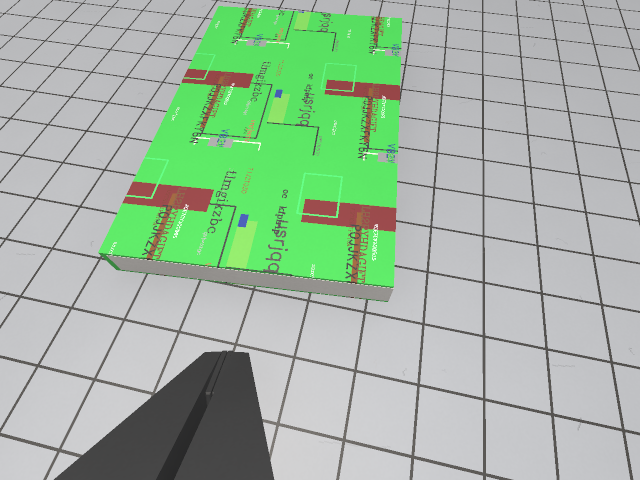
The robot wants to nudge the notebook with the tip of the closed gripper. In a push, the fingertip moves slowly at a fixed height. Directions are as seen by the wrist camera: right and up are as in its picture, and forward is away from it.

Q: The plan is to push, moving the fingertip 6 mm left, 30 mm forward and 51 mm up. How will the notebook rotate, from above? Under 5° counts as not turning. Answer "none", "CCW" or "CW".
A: CW

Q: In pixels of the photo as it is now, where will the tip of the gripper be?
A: (233, 186)

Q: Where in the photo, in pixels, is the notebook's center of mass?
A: (284, 121)

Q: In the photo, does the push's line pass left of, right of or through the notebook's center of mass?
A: Left of it

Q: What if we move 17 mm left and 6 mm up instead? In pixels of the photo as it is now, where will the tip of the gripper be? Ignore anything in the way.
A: (166, 338)

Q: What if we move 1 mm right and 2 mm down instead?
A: (231, 368)

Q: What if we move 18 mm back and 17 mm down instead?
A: (209, 463)
